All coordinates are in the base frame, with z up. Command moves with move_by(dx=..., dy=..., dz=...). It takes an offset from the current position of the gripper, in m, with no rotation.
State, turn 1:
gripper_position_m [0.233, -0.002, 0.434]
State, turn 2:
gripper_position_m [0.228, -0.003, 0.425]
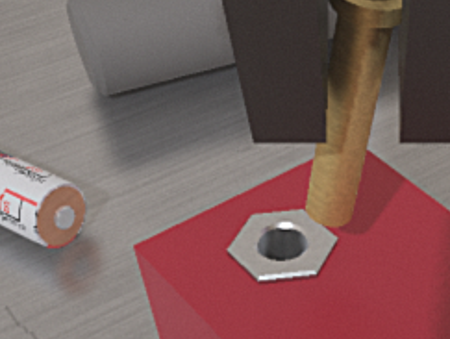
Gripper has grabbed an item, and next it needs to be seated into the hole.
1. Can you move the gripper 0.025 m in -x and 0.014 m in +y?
move_by(dx=-0.025, dy=0.014, dz=0.000)
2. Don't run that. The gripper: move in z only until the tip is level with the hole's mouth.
move_by(dx=0.000, dy=0.000, dz=-0.009)
